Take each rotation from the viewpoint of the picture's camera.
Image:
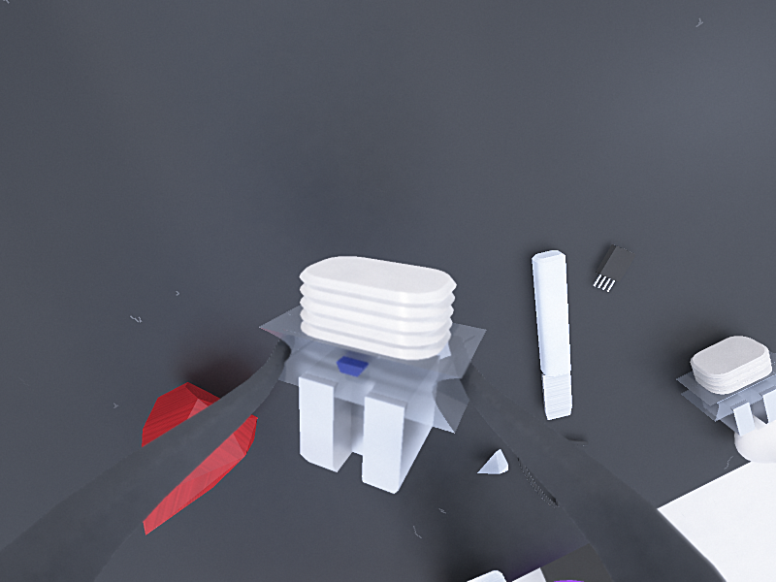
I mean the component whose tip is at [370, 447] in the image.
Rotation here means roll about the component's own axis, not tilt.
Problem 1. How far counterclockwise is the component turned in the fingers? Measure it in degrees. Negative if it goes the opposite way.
-23
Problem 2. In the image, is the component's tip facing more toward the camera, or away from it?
away
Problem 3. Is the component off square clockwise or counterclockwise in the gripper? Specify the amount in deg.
23° clockwise
